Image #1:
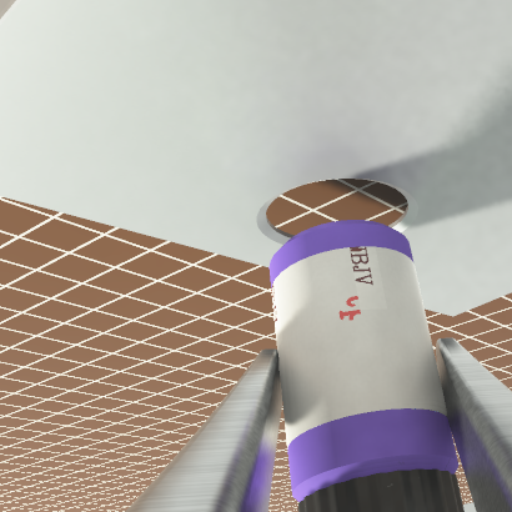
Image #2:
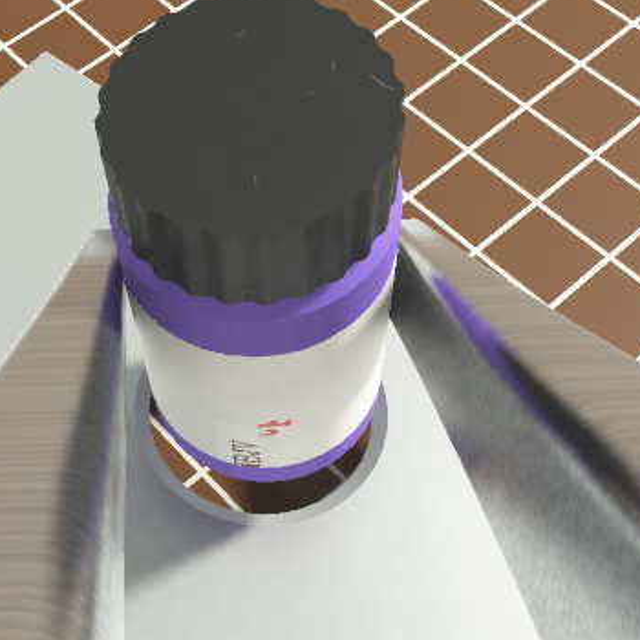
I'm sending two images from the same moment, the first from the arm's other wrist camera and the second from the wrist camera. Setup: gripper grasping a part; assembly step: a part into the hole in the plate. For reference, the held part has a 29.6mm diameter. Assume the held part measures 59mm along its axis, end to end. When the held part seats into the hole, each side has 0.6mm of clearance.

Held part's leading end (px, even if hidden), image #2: (265, 381)
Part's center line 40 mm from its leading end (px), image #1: (371, 453)
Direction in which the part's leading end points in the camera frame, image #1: [-0.15, -0.76, 0.63]
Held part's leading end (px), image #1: (338, 250)

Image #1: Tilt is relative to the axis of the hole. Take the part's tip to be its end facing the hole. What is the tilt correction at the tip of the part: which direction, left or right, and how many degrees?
Right, 5°

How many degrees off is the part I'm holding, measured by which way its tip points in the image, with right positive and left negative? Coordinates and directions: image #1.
-5°
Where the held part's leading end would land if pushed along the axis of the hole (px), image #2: (262, 408)
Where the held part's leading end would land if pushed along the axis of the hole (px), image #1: (336, 216)
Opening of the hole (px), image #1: (337, 217)
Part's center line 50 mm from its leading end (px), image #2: (251, 161)

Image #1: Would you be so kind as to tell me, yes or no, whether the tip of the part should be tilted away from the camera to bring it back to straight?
No

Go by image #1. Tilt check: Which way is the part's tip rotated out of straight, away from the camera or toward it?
The tip is rotated 3° away from the camera.
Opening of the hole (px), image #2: (260, 406)
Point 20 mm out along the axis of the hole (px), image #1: (344, 308)

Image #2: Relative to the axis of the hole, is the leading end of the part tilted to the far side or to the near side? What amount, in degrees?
Far side, 4°

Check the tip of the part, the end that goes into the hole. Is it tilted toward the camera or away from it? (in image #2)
Away from it
